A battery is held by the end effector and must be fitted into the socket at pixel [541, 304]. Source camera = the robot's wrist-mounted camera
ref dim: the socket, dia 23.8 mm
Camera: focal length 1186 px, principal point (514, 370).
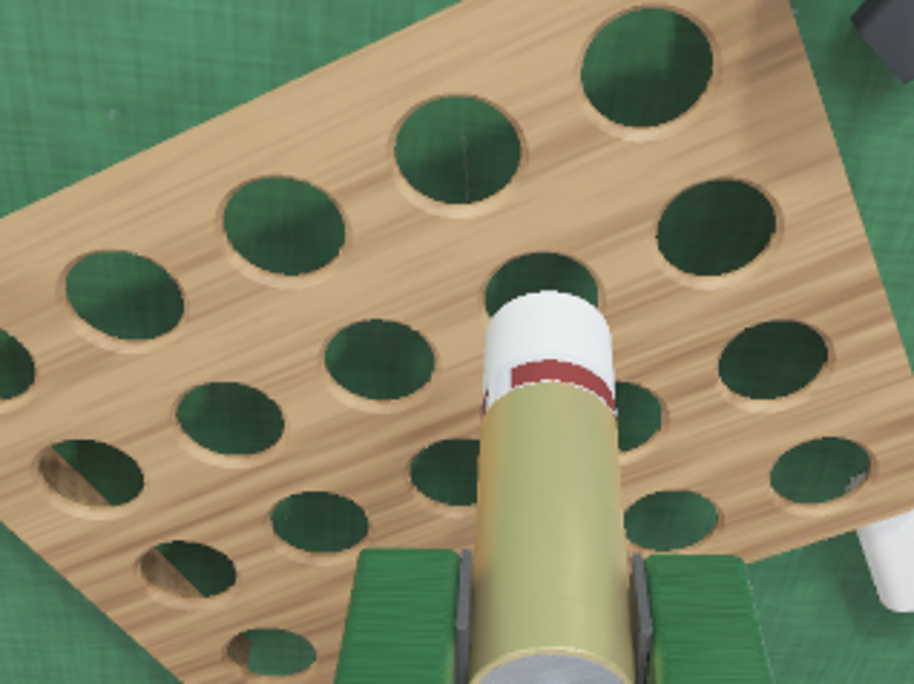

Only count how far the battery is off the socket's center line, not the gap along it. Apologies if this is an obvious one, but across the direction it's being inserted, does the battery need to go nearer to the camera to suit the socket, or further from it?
further
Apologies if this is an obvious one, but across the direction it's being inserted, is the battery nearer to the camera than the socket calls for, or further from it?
nearer
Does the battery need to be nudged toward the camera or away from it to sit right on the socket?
Away from it
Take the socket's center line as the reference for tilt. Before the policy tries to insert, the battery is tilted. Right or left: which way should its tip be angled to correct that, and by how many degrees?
Left, 3 degrees
